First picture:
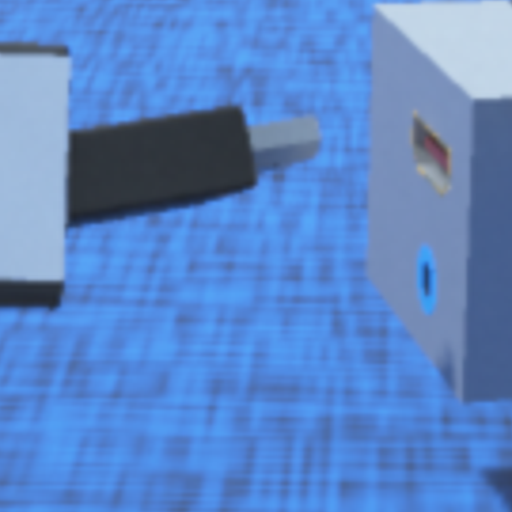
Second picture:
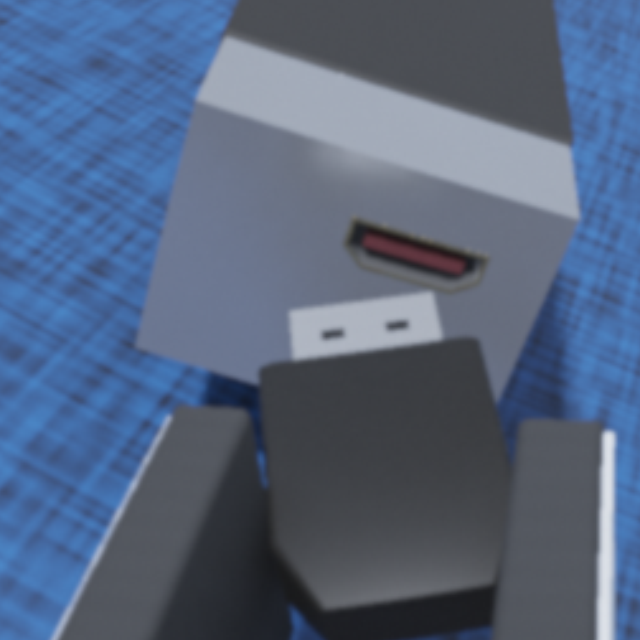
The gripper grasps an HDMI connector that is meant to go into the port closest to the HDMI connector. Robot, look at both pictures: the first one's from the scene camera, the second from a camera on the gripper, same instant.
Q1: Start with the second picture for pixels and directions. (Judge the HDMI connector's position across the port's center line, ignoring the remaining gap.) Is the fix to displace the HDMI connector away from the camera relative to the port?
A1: Yes

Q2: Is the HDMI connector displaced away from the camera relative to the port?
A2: No

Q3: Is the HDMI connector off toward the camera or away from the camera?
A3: toward the camera

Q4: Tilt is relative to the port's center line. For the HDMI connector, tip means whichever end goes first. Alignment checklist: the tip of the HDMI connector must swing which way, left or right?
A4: right

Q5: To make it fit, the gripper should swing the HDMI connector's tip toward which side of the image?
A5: Right

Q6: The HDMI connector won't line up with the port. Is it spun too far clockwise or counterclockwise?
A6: It's spun 22° too far counterclockwise.

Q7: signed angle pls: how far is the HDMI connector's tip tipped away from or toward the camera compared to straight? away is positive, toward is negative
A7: -6°

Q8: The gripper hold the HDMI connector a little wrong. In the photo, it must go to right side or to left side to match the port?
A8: Right side
